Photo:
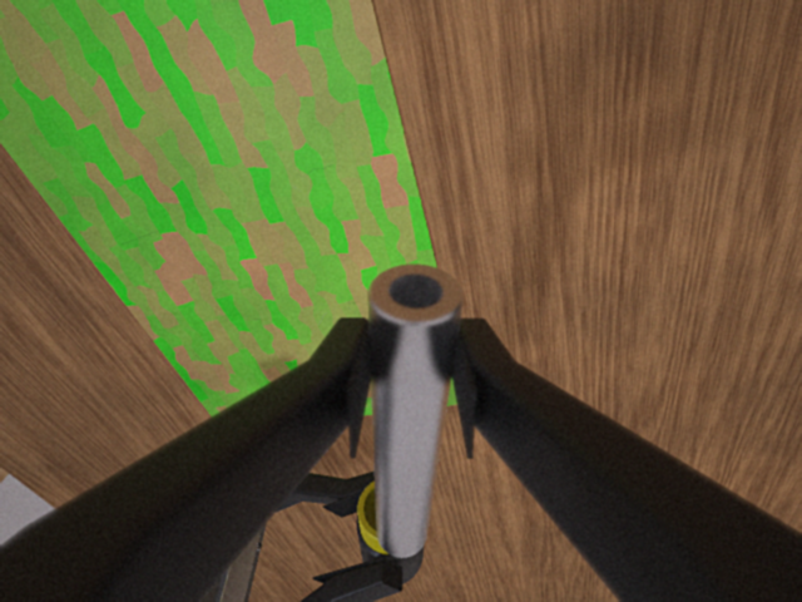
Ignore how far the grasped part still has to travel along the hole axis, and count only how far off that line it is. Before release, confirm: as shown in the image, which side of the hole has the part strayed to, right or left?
Right
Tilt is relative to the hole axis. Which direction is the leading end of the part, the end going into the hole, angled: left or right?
left
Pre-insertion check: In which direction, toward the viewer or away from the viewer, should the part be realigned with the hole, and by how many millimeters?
Away from the viewer, 8.9 mm
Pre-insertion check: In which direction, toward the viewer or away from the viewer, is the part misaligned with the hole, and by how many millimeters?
Toward the viewer, 8.9 mm
